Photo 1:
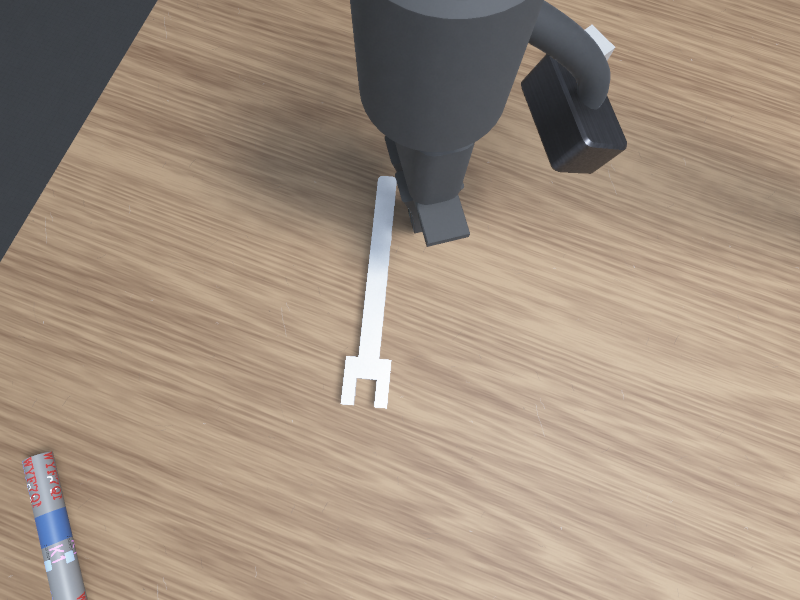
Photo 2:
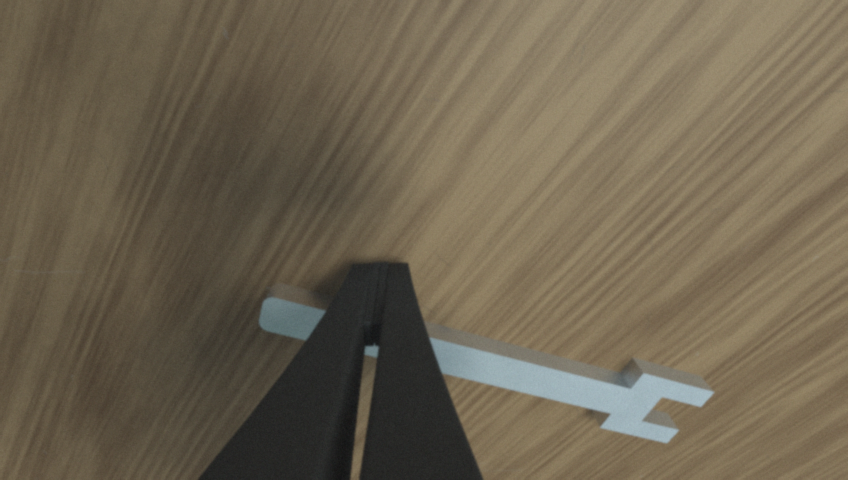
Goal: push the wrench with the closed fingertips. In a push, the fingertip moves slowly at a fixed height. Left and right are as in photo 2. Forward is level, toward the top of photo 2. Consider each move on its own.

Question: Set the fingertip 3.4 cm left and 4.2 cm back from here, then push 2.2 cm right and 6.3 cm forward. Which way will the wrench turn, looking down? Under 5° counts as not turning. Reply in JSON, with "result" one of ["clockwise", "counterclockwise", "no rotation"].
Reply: {"result": "clockwise"}

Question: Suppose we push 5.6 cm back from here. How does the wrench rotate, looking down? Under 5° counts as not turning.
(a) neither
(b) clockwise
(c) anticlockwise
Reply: c

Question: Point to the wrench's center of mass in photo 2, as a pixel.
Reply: (514, 367)

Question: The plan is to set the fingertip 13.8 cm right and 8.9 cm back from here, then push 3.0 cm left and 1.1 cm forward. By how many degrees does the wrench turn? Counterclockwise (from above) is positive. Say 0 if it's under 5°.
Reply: 0

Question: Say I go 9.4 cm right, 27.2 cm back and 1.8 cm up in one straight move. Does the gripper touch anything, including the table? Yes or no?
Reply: Yes

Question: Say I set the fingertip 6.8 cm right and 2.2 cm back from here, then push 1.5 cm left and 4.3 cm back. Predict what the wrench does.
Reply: It slides, and turns clockwise by about 20° (seen from above).

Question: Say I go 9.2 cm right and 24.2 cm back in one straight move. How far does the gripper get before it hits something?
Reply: About 1.3 cm

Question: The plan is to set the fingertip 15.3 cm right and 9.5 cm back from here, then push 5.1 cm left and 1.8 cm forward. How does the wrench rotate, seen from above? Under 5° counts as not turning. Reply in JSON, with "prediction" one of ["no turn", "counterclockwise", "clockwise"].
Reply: {"prediction": "no turn"}

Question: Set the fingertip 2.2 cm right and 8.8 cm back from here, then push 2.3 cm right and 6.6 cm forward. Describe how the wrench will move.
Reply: It slides, and turns clockwise by about 15° (seen from above).

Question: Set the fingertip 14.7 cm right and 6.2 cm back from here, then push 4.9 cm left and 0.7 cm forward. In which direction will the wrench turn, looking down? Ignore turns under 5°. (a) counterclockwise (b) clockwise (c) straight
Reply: c

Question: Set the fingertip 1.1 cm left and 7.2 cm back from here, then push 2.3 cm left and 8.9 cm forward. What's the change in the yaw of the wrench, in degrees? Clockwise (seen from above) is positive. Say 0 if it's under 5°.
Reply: 18

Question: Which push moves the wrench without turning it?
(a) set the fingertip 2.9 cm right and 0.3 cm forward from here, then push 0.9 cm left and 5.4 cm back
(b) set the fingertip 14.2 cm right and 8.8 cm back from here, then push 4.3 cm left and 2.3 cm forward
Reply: (b)
